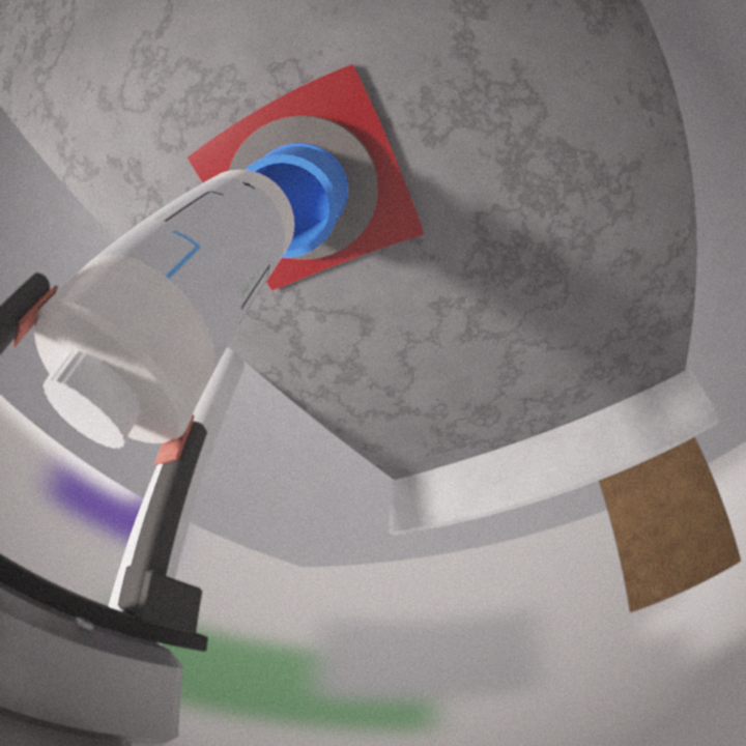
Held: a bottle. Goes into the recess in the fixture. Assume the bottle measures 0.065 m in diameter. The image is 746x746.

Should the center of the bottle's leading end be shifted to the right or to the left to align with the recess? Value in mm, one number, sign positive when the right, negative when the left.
11.6
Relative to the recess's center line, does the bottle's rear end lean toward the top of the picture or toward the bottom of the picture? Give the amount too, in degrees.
Down, 0.6 degrees
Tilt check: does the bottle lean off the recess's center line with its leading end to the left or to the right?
Right
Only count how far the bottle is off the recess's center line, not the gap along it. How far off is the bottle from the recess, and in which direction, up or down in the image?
7.0 mm up
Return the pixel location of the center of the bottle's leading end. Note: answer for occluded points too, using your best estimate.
[243, 220]
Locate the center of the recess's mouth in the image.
[281, 208]
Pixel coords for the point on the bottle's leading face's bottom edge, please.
[252, 264]
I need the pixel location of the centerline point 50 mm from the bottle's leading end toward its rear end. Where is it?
[203, 259]
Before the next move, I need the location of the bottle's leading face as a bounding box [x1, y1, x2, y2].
[199, 172, 291, 264]
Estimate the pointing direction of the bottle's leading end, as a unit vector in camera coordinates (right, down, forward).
[0.08, -0.72, 0.69]
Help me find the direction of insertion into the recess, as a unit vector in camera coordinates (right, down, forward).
[0.04, -0.71, 0.70]
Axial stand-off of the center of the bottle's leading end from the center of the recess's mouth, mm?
42.0 mm
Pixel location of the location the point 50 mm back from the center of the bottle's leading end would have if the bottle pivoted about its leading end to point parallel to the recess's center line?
[206, 258]
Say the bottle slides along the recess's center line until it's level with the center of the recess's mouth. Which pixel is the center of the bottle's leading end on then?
[264, 200]
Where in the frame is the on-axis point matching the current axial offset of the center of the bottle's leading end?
[263, 229]
